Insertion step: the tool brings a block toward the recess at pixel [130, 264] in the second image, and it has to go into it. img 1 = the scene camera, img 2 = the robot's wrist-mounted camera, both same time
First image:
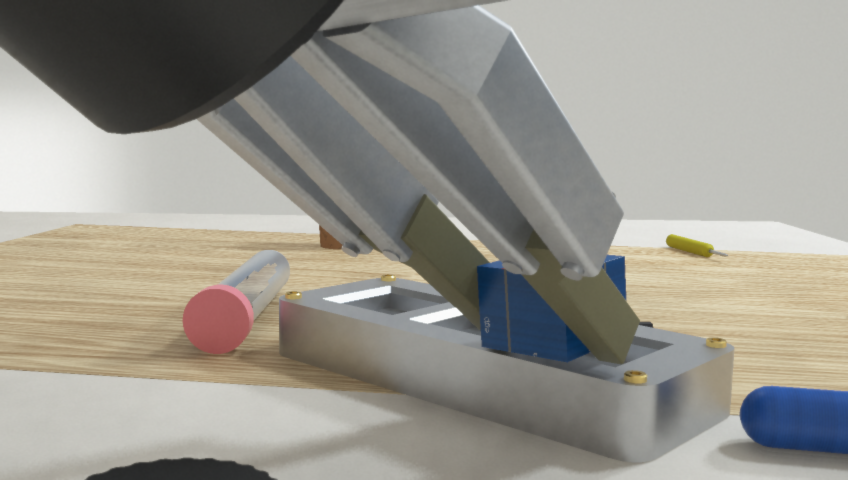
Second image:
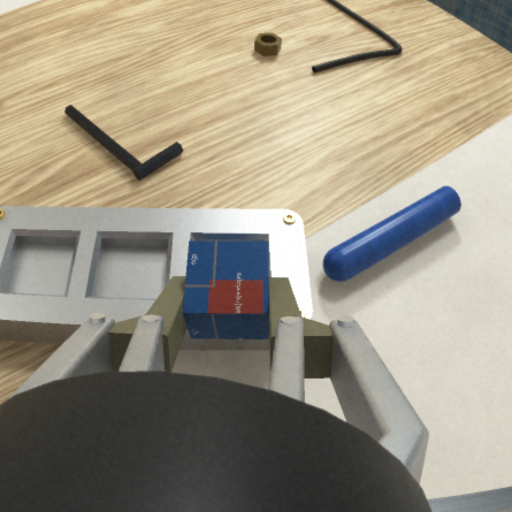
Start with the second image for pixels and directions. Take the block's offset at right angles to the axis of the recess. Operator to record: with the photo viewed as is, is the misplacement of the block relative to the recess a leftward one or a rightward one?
Rightward
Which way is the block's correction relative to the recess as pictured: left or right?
Left
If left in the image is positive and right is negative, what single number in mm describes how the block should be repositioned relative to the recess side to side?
+35.1 mm
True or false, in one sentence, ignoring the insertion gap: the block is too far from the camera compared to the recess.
False, it is not too far from the camera.
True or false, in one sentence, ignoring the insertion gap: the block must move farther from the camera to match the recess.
True, it must move farther from the camera.
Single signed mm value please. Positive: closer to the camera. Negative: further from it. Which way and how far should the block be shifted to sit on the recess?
-25.8
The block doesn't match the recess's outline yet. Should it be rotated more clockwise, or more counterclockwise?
It should be rotated more counterclockwise.
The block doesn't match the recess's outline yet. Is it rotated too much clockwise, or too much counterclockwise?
It's rotated too much clockwise.
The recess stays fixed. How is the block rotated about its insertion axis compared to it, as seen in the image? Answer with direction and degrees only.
clockwise 2.1 degrees
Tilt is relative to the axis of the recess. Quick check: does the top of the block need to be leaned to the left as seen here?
No.
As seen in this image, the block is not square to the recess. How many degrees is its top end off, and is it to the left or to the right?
4.2 degrees, to the left
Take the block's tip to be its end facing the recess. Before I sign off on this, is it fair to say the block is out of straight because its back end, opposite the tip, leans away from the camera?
No
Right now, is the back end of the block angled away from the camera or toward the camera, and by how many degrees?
Toward the camera, 2.7 degrees
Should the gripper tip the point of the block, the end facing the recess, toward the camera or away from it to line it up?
Toward the camera
